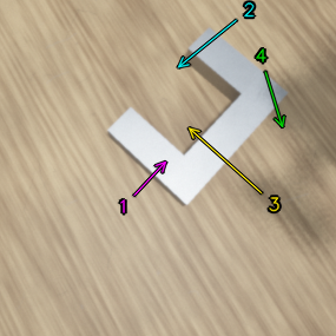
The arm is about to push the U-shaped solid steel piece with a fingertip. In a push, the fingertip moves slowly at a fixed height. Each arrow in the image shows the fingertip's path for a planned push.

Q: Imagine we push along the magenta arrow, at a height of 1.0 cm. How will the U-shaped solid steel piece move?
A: It slides along with almost no turn.
